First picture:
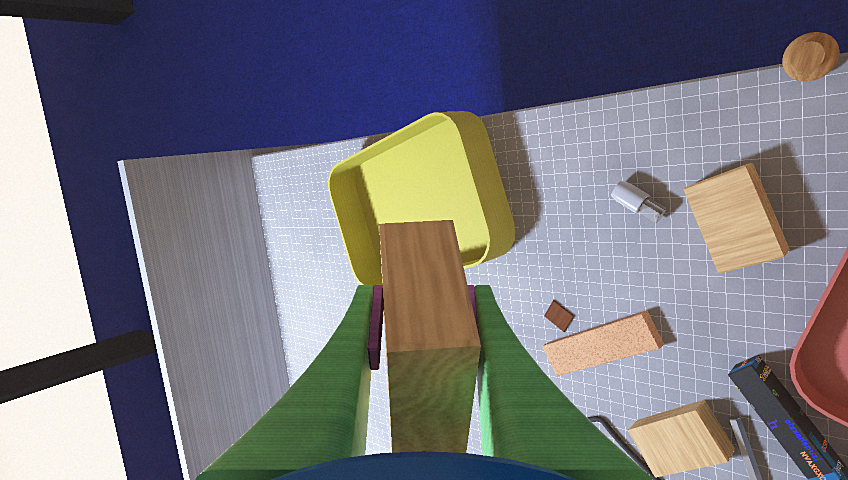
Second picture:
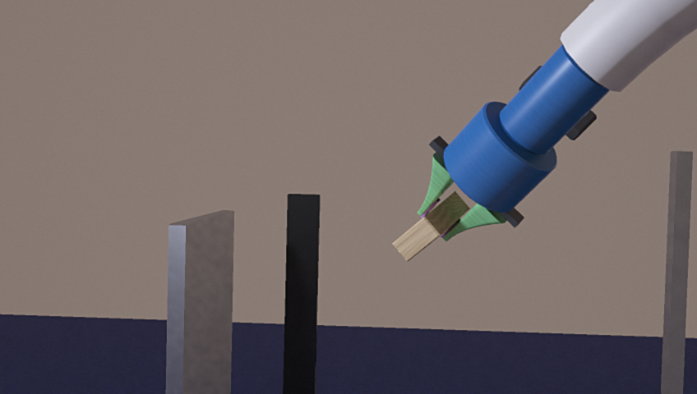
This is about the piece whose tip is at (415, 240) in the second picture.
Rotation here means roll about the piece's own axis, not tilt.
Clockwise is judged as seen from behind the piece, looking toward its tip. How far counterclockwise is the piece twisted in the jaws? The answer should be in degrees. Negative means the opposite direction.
5.8
